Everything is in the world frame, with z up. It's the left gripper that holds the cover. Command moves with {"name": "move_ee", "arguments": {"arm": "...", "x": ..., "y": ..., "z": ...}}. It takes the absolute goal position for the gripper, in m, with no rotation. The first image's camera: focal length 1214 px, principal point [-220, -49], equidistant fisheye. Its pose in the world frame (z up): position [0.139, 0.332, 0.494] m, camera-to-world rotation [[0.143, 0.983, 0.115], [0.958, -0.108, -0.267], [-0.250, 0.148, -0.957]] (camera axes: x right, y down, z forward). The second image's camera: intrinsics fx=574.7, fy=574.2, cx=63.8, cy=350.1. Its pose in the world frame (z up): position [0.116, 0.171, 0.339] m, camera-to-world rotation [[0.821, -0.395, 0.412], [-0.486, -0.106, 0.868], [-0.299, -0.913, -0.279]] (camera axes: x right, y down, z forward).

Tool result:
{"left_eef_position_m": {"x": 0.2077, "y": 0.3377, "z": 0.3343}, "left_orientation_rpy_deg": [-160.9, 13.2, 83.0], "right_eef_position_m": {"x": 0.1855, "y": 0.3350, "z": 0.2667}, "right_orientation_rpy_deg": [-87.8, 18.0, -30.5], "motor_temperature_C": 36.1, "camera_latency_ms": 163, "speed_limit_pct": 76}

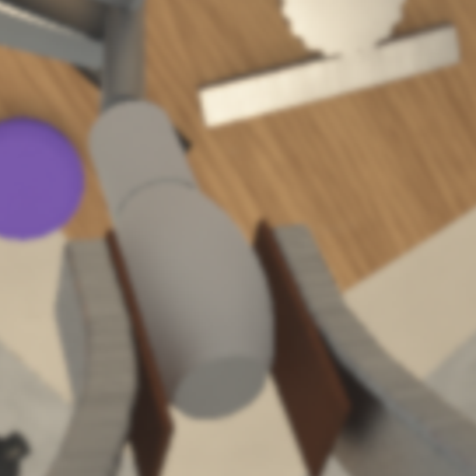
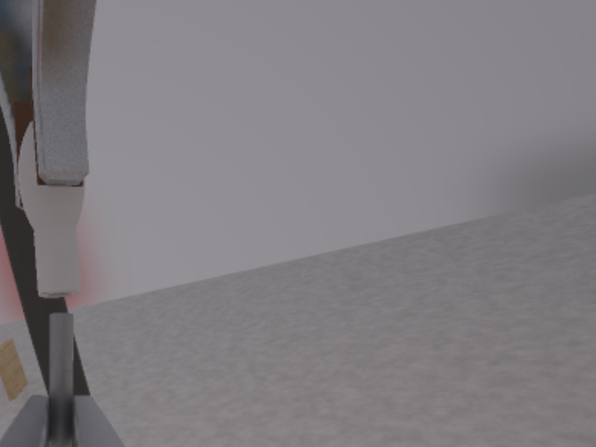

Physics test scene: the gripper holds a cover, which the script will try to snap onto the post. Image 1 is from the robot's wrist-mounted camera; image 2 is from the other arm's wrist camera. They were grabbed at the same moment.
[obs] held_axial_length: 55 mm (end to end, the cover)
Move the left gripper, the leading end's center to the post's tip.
{"name": "move_ee", "arguments": {"arm": "left", "x": 0.2057, "y": 0.3367, "z": 0.3283}}
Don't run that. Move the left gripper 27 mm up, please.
{"name": "move_ee", "arguments": {"arm": "left", "x": 0.2077, "y": 0.3377, "z": 0.3613}}
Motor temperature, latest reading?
36.1 C
